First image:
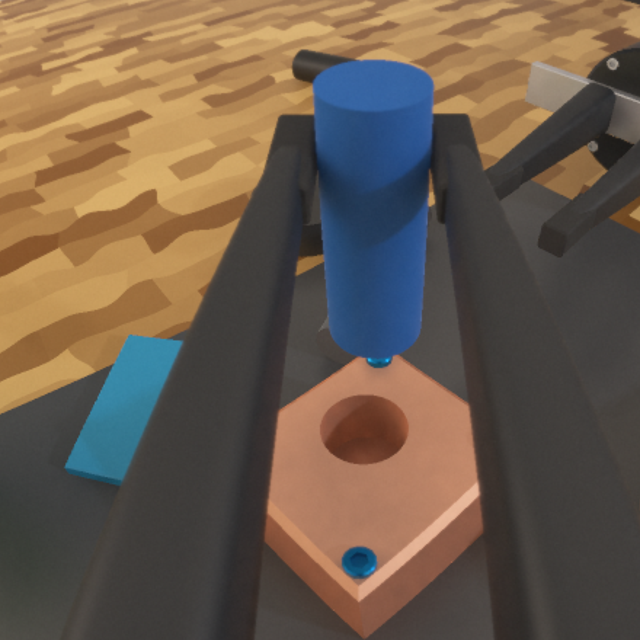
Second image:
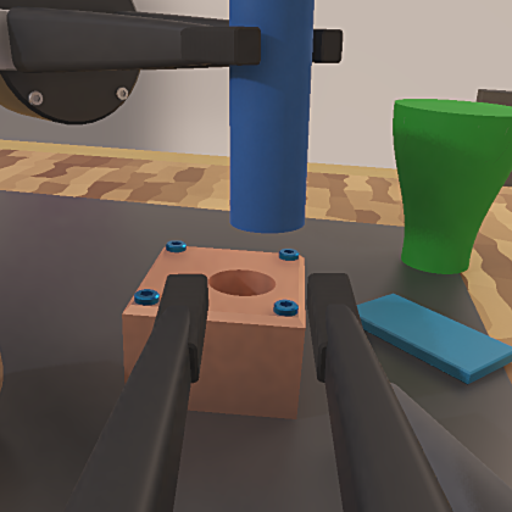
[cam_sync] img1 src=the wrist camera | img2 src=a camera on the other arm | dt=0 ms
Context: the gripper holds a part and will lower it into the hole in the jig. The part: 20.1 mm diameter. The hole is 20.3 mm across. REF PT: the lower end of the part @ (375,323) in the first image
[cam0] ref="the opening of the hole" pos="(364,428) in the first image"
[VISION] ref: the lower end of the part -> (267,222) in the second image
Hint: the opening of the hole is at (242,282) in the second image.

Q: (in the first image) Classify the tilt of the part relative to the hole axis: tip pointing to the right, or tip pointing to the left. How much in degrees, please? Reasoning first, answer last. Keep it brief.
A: Tip at (375,323)
50 mm back along its center line: (373,123)
If it were straight, that would be at (367,118)
The difference has a component of 5.2 px to the right
At about 5.77 px/mm, that's 5.2 / 5.77 = 0.9 mm
Its top leans asin(0.9 / 50) = 1° that way, so its tip points to the left
Answer: left, 1 deg
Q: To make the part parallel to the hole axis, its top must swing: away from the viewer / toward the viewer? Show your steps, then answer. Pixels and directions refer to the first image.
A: If it were straight, the part would be seen about 45° from end-on
It's seen about 43° from end-on
Its top leans 45 - 43 = 2° toward the viewer, so its tip points away from the viewer
Answer: away
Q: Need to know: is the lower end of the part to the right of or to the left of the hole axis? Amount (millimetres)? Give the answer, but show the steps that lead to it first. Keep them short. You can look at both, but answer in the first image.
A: Tip at (375,323), hole at (364,428)
Gap along the axis ≈ 22.5 mm
Pushed straight in, it lands at (377,387)
Its miss has a component of 15.2 px to the right
Scale that way ≈ 4.25 px/mm
Offset = 15.2 / 4.25 = 3.6 mm
Answer: right, 3.6 mm
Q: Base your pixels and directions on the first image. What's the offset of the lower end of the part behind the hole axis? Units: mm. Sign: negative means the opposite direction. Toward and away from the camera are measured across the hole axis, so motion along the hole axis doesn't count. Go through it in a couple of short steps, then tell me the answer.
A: The first image: tip at (375,323), hole at (364,428)
The second image: tip at (267,222), hole at (242,282)
Let g be the gap along the axis, d the offset away from the first image's camera, and s the offset to the right in the first image
s ≈ 3.6 mm
In the first image it looks 22.9 mm out along the axis: 0.58 g + 0.82 d - 0.02 s = 22.9
In the second image it looks 16.4 mm out along the axis: 0.92 g - 0.28 d - 0.27 s = 16.4
Solving: g = 22.6 mm, d = 12.1 mm
Answer: 12.1
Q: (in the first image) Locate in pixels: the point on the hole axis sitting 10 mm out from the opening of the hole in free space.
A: (362,402)
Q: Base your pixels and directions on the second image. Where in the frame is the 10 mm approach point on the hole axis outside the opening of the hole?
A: (243,250)
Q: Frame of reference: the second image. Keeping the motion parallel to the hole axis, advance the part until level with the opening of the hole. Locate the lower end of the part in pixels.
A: (262,298)
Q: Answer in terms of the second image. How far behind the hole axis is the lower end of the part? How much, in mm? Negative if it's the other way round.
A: -11.1
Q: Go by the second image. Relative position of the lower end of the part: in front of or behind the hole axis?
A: in front
